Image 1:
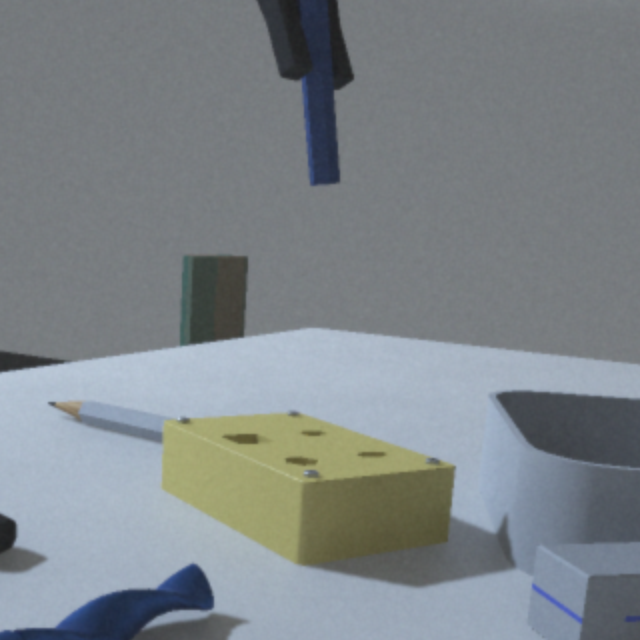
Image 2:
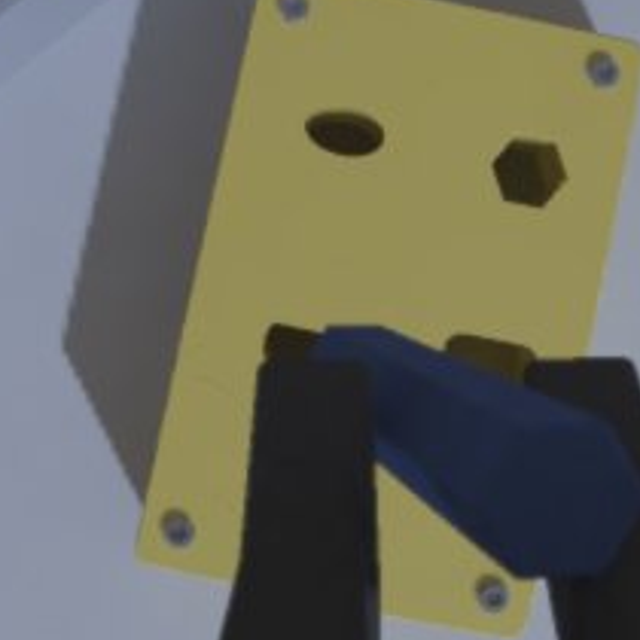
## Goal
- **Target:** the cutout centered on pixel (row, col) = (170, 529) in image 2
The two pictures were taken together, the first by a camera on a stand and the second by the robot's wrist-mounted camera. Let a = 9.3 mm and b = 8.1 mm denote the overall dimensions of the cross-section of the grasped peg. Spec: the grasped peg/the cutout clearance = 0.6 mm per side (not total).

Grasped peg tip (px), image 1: [325, 184]
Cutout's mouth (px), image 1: [302, 460]
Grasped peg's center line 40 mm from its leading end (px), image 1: [314, 39]
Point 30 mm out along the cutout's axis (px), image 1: [309, 355]
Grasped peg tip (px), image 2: [352, 371]
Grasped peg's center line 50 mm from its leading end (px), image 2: [521, 476]
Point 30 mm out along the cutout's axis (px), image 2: [563, 153]
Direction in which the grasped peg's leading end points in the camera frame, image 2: [-0.16, 0.09, 0.98]
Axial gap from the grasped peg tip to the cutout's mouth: 76.9 mm
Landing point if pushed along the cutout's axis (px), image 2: [338, 336]
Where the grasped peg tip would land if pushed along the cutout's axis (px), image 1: [307, 436]

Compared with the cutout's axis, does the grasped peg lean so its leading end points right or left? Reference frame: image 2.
Left

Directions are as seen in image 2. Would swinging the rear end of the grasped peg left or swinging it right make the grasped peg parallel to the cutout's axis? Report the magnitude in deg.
Left, 9°

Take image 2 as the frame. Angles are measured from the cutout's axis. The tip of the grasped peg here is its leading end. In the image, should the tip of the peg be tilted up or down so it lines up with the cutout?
down

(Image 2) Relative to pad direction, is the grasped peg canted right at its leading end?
No

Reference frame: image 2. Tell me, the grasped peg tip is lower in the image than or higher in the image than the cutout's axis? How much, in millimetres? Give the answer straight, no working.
Lower, 22.1 mm

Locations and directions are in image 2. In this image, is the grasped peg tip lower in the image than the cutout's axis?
Yes

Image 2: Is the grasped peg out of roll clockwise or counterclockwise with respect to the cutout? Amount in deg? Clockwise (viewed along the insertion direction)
Counterclockwise, 12°

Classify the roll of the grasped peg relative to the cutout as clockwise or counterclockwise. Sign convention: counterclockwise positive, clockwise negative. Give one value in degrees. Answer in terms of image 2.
12

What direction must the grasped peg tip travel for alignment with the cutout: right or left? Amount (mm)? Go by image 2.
Right, 25.8 mm

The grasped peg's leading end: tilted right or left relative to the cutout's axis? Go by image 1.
Right

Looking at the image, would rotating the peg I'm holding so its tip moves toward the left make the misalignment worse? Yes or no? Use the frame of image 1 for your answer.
No
